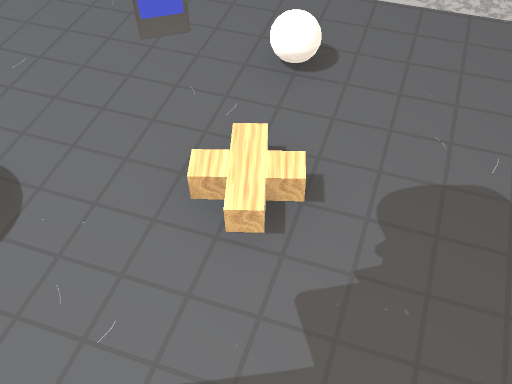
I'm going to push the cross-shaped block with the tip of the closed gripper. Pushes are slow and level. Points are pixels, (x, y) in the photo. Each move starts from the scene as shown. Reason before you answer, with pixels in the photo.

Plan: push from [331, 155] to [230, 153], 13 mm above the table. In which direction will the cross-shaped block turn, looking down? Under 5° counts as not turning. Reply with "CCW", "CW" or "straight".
Center of mass: [247, 175]
Looking along the push, its line passes 19 mm right of the center of mass.
Pushing on the right turns it counterclockwise.
Answer: CCW

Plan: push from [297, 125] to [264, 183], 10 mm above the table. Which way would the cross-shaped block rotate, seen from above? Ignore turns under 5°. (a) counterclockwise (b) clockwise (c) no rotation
Center of mass: [247, 175]
Looking along the push, its line passes 13 mm left of the center of mass.
Pushing on the left turns it clockwise.
Answer: b

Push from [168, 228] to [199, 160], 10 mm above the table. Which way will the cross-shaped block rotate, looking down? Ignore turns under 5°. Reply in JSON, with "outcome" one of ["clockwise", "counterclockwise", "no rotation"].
Center of mass: [247, 175]
Looking along the push, its line passes 37 mm left of the center of mass.
Pushing on the left turns it clockwise.
Answer: {"outcome": "clockwise"}

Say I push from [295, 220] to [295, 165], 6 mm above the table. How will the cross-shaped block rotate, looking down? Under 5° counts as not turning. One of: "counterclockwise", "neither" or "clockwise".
Center of mass: [247, 175]
Looking along the push, its line passes 33 mm right of the center of mass.
Pushing on the right turns it counterclockwise.
Answer: counterclockwise

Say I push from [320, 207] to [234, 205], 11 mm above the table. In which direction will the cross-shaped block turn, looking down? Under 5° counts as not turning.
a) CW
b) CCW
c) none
Center of mass: [247, 175]
Looking along the push, its line passes 26 mm left of the center of mass.
Pushing on the left turns it clockwise.
Answer: a
